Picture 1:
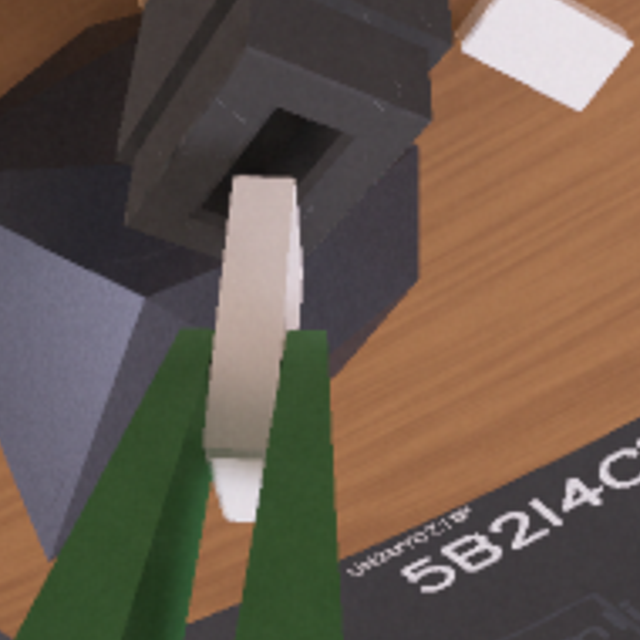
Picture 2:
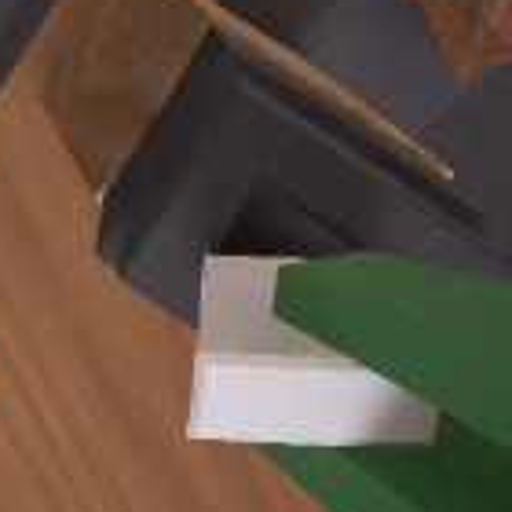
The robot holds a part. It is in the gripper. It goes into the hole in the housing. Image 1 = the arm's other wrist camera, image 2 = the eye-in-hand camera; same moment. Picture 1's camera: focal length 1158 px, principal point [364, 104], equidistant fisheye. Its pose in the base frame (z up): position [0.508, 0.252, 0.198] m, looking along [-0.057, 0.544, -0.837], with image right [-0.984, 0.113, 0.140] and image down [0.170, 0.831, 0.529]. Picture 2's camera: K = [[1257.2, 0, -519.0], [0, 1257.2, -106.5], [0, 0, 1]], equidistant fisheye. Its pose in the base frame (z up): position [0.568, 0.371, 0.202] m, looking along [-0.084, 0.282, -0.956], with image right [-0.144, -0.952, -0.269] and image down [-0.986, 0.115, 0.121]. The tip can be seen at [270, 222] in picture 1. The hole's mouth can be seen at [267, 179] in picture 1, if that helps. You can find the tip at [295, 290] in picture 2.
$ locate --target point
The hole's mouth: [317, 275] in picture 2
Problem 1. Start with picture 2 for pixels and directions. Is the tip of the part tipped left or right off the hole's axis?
Right
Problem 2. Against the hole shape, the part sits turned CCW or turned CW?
CCW
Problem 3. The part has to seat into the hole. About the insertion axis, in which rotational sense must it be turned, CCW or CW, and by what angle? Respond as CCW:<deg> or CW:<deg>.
CW:30
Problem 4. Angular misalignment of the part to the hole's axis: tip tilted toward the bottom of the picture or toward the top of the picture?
Down
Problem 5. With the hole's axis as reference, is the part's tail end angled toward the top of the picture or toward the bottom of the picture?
Up
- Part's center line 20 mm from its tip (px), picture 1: [255, 384]
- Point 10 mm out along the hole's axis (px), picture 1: [262, 251]
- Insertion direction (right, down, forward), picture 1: [0.00, -0.72, 0.69]
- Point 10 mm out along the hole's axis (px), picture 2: [330, 306]
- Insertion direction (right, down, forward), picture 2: [0.50, 0.02, 0.87]
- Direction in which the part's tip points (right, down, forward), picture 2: [0.55, 0.05, 0.84]
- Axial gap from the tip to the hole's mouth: 0.004 m
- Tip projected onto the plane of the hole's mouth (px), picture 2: [291, 279]
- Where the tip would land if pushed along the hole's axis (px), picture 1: [272, 194]
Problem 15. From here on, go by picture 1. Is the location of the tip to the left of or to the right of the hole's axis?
Right
